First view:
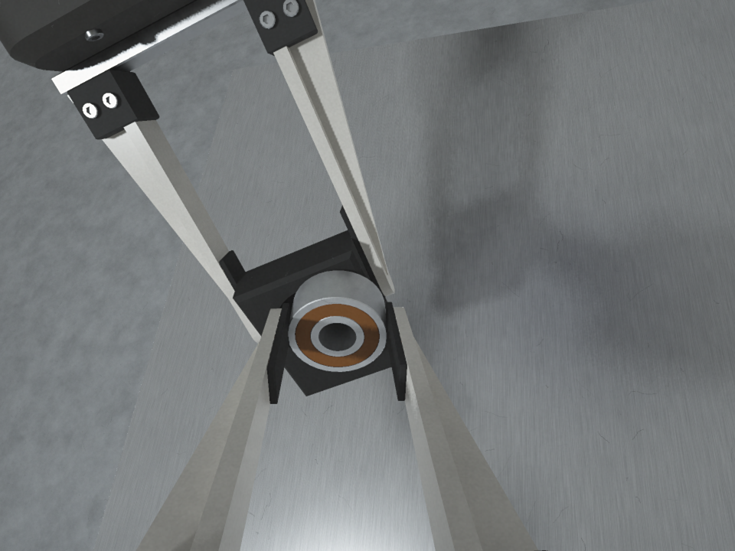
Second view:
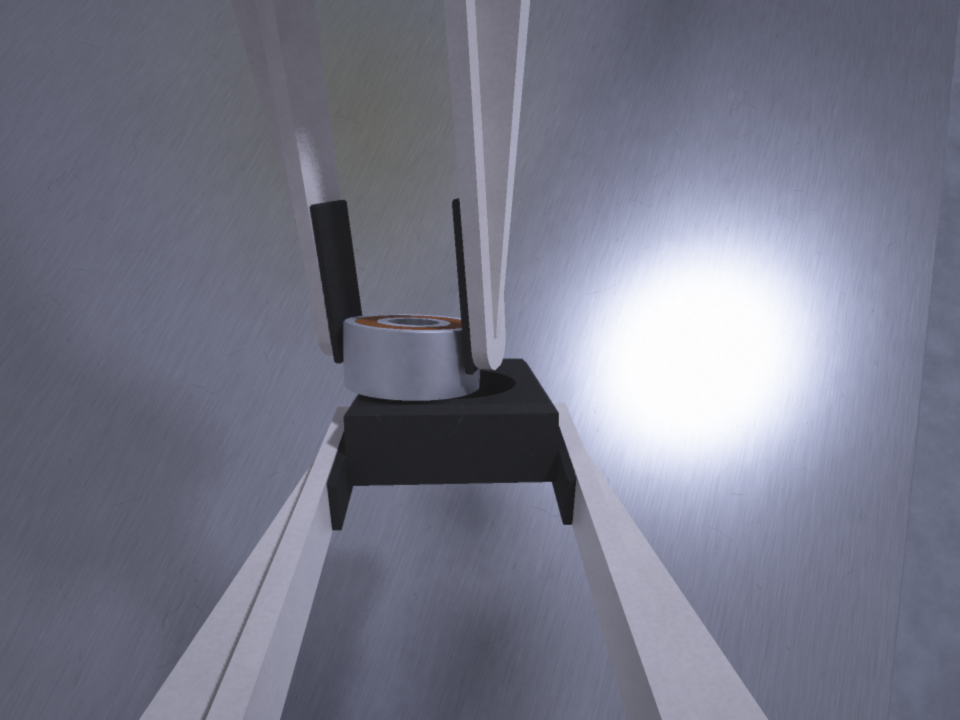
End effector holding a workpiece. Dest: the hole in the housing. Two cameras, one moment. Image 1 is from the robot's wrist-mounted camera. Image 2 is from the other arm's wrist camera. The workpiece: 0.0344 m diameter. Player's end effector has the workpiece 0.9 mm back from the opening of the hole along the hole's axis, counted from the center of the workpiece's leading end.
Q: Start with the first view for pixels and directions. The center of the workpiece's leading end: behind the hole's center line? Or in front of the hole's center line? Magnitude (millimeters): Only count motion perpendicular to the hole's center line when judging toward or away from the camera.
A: In front, 8 mm
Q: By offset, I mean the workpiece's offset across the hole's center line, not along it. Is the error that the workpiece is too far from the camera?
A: No
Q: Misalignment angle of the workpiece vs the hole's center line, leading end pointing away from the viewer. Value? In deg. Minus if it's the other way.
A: -1.3
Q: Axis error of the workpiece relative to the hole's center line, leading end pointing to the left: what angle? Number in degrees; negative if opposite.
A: -2.3
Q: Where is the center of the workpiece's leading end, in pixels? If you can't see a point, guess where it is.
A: (339, 308)
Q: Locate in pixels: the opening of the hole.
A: (321, 324)
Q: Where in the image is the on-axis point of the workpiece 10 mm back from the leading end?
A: (338, 326)
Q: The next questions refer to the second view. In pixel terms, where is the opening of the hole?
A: (449, 382)
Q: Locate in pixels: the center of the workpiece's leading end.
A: (412, 383)
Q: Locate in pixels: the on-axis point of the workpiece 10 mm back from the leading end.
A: (413, 344)
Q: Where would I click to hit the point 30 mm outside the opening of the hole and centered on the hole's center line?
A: (448, 267)
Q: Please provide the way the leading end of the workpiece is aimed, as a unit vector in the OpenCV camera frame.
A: [-0.04, 0.98, 0.18]
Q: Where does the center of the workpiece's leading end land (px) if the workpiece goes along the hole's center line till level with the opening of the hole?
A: (412, 387)
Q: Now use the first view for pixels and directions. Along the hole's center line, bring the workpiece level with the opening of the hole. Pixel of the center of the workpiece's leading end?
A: (339, 307)
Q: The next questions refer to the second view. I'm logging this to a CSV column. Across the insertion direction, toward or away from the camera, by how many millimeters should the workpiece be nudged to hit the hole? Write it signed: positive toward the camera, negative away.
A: -4
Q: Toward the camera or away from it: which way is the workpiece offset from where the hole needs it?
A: Toward
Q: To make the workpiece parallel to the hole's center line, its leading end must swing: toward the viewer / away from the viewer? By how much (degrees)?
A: 0.0°
